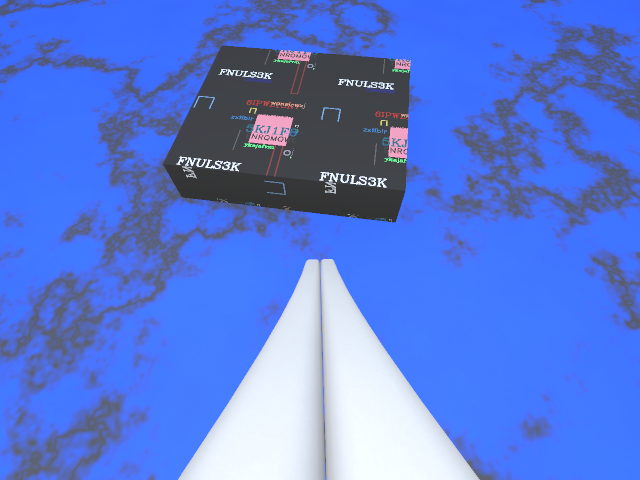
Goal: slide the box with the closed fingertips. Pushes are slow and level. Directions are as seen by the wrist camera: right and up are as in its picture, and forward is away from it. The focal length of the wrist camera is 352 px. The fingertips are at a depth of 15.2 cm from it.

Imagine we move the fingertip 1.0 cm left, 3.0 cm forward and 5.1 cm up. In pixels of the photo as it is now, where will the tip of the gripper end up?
(301, 169)

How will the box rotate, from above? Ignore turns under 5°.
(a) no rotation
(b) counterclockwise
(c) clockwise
a
